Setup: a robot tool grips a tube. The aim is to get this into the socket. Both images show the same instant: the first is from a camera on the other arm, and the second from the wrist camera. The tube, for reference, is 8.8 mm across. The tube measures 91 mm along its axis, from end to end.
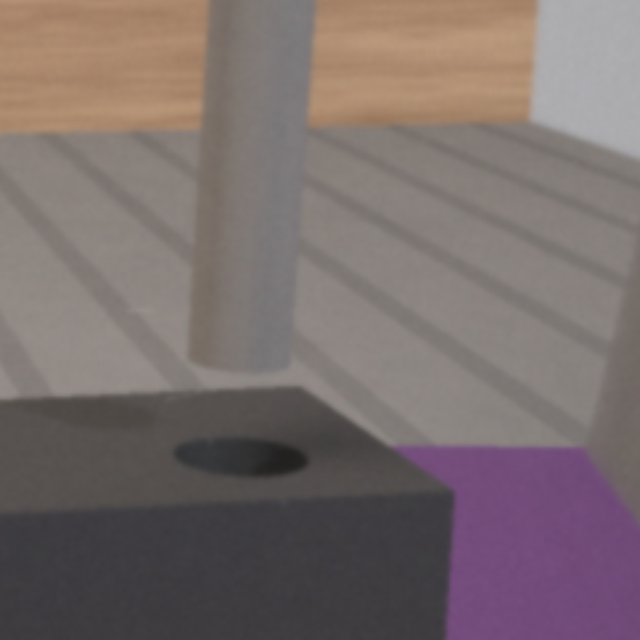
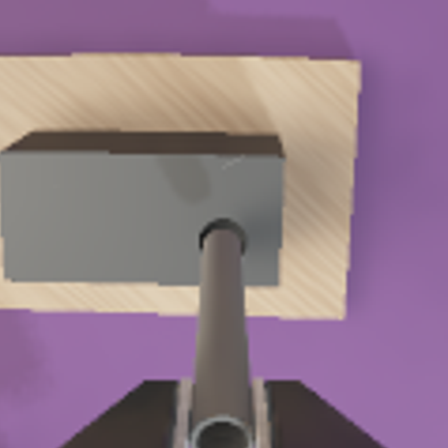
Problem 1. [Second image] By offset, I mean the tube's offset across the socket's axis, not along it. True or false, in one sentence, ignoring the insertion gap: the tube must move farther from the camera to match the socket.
True, it must move farther from the camera.
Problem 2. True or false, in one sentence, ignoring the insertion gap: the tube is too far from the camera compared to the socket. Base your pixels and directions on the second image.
False, it is not too far from the camera.
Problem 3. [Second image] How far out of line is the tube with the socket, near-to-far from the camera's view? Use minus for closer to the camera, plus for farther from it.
-1.2 mm
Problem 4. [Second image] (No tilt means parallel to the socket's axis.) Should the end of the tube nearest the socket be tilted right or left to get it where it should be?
right
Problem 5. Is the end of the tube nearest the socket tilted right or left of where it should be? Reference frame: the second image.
left
